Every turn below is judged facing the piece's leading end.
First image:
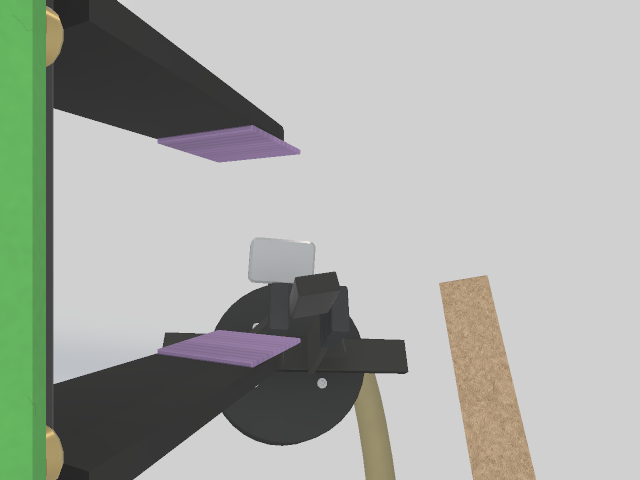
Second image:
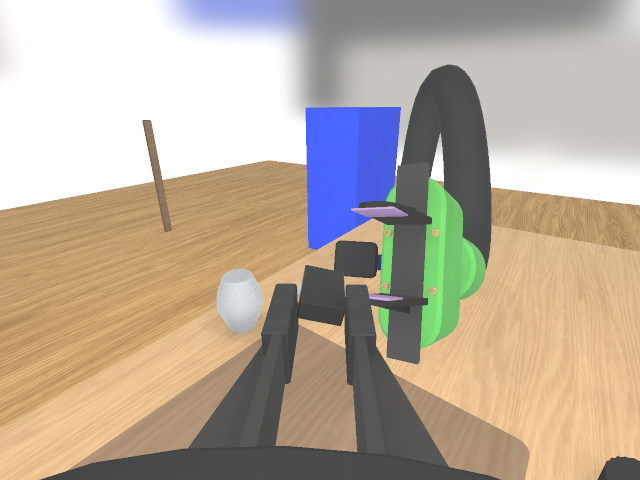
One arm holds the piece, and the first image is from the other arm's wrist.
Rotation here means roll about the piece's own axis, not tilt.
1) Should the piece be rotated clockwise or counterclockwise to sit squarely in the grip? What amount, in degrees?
Clockwise, 12.1°
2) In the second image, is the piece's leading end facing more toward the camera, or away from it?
Away
